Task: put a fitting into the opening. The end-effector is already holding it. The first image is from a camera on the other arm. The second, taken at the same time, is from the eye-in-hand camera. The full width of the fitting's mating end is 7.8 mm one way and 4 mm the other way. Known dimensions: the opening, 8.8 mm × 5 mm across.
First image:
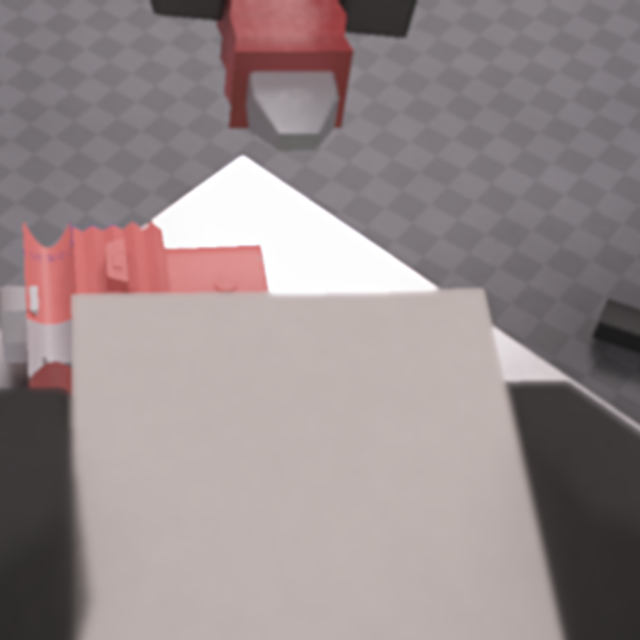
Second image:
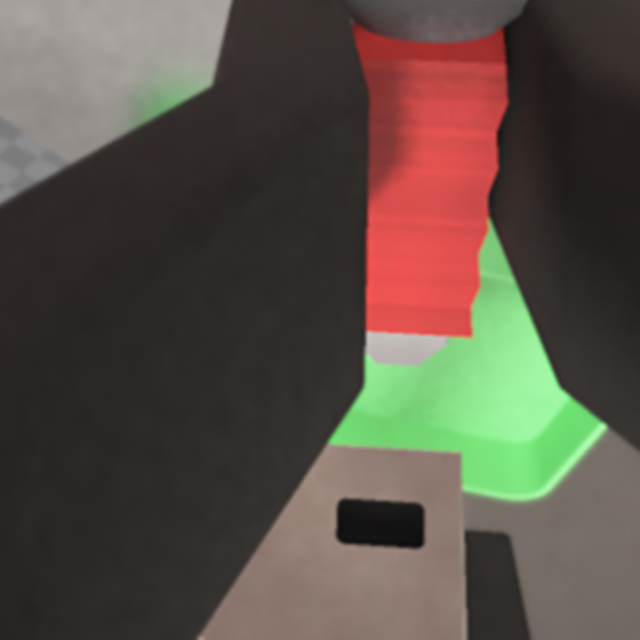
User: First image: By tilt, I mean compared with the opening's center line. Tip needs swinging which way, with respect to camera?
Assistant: Away from the camera.

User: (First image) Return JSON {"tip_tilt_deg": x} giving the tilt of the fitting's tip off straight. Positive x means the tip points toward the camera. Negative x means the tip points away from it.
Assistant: {"tip_tilt_deg": 6.0}

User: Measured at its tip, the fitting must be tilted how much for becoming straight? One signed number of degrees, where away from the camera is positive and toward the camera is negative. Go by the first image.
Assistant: +6.0°
